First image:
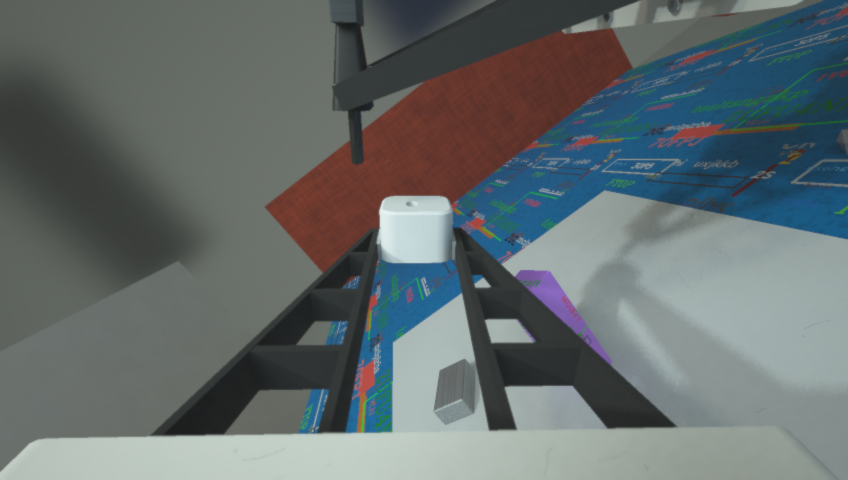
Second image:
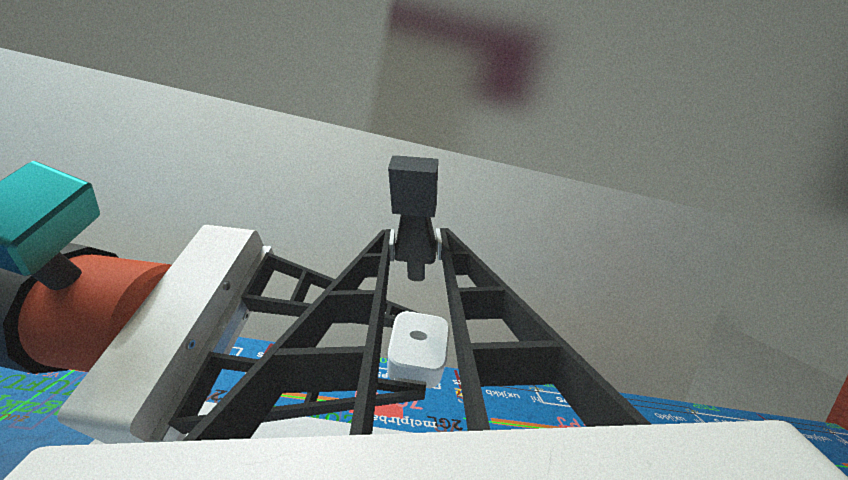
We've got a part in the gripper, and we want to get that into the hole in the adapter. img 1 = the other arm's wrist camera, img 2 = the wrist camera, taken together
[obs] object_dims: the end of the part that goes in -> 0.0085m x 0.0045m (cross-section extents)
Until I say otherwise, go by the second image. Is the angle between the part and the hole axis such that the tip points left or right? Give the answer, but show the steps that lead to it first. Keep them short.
Tip at [416, 277]
50 mm back along its center line: [414, 197]
If it were straight, that would be at [426, 198]
The difference has a component of 12.4 px left
At about 2.64 px/mm, that's 12.4 / 2.64 = 4.7 mm
Its back end leans asin(4.7 / 50) = 5° that way, so its tip points right
=> right

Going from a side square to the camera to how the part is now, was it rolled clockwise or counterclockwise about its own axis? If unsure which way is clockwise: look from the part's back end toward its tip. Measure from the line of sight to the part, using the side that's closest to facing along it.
clockwise

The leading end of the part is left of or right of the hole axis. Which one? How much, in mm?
5.1 mm left

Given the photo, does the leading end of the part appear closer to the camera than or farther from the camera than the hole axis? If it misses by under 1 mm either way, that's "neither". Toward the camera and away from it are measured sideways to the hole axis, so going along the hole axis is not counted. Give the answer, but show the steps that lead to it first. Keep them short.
The second image: tip at [416, 277], hole at [418, 335]
The first image: tip at [357, 161], hole at [411, 203]
Let g be the gap along the axis, d the offset away from the second image's camera, and s the offset to the right in the second image
s ≈ -5.1 mm
In the second image it looks 26.0 mm out along the axis: 0.48 g + 0.88 d + 0.03 s = 26.0
In the first image it looks 15.8 mm out along the axis: 0.97 g + 0.26 s = 15.8
Solving: g = 17.7 mm, d = 20.1 mm
=> farther

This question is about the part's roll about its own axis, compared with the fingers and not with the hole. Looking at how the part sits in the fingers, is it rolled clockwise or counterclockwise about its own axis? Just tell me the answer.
clockwise

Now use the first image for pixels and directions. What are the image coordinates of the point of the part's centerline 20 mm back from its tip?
[354, 105]

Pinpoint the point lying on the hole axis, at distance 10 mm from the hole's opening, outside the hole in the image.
[411, 179]

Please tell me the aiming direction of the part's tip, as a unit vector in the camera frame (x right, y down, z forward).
[-0.01, 0.90, 0.43]

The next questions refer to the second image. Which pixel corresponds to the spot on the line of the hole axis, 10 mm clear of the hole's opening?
[420, 324]

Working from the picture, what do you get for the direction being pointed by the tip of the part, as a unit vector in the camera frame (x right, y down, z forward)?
[0.00, 0.68, 0.73]

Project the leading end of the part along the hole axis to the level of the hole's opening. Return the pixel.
[413, 298]

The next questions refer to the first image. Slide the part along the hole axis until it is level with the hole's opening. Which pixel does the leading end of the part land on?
[360, 207]

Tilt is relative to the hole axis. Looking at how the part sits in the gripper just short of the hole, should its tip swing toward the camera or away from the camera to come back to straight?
Its tip should swing 5° toward the camera.

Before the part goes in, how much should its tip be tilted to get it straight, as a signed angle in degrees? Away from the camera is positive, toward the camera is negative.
-5°
